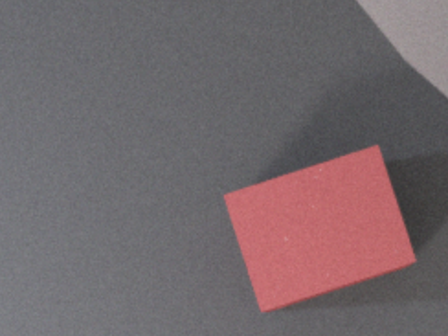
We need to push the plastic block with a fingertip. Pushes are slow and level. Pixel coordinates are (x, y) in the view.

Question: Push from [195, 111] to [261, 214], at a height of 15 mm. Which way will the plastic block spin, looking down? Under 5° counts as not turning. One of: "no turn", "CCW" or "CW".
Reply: CCW
